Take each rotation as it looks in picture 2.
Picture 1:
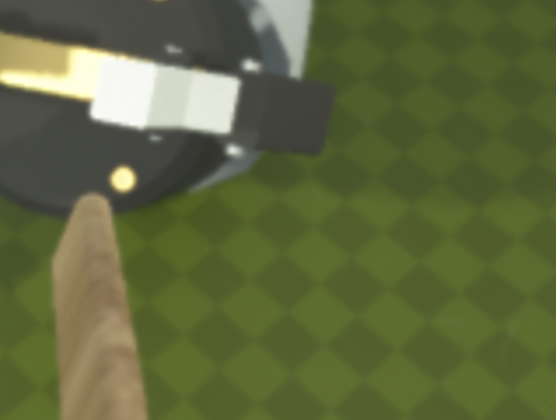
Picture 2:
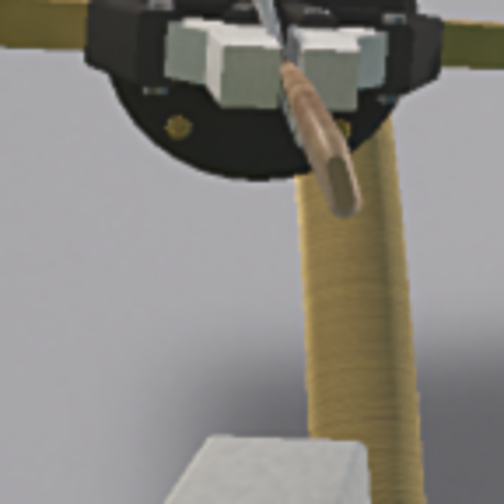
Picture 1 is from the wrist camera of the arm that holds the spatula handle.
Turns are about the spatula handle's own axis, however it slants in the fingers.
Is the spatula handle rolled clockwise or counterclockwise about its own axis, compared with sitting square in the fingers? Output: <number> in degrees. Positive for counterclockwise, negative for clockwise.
19
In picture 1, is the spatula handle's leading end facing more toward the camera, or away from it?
away
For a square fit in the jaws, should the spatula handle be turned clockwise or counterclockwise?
clockwise
